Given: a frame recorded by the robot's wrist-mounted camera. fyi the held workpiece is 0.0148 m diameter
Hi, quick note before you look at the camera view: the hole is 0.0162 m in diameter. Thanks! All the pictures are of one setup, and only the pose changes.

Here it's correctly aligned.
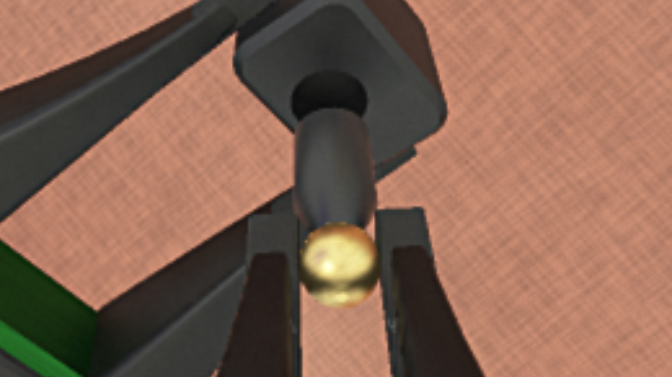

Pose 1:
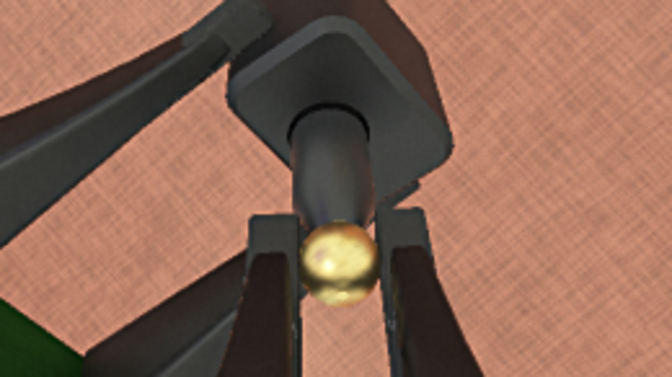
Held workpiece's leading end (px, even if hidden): (328, 139)

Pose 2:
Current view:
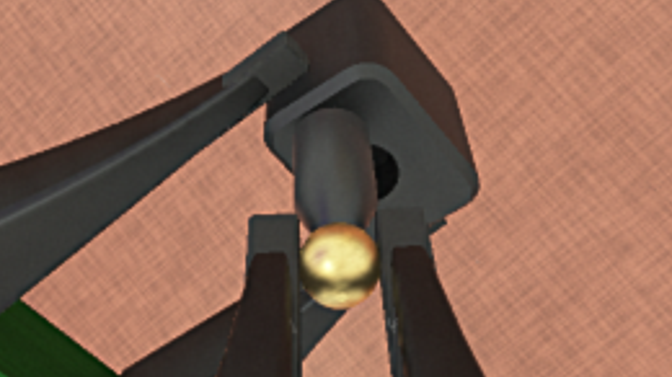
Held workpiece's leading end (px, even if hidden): (331, 137)
